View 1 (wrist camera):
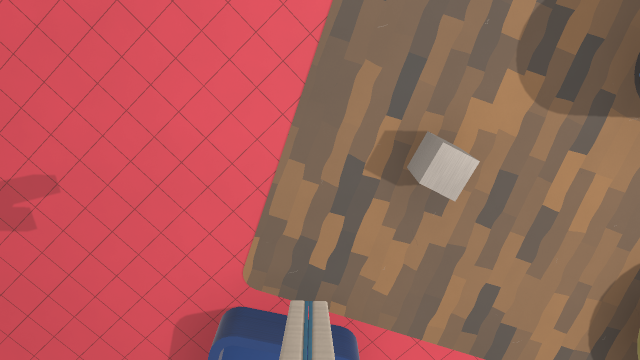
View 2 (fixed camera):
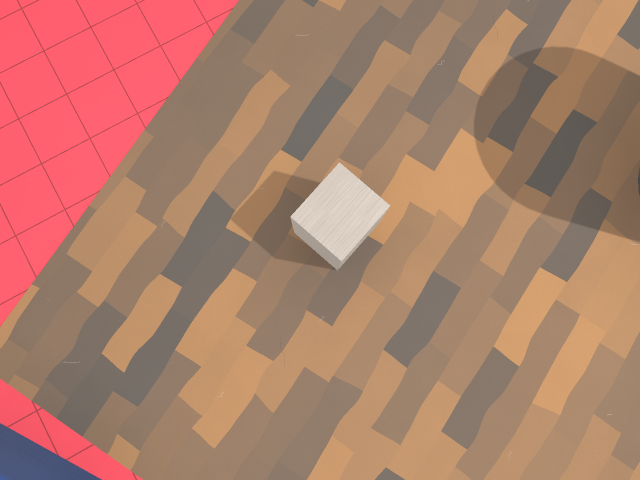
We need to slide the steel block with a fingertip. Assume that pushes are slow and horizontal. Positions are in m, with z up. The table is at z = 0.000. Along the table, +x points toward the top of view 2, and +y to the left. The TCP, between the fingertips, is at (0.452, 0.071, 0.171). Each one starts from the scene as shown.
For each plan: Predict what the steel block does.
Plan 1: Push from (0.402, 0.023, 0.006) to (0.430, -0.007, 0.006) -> It slides, and turns counterclockwise by about 20° (seen from above).
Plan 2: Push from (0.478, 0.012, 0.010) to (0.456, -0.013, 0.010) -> It slides, and turns clockwise by about 45° (seen from above).
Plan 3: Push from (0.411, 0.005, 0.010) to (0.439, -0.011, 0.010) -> It slides, and turns counterclockwise by about 30° (seen from above).
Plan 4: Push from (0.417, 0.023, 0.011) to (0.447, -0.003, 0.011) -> It slides, and turns clockwise by about 30° (seen from above).
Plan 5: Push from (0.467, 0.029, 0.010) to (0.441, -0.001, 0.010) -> It slides, and turns counterclockwise by about 50° (seen from above).
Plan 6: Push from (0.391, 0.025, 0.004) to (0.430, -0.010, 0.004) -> It slides, and turns counterclockwise by about 25° (seen from above).
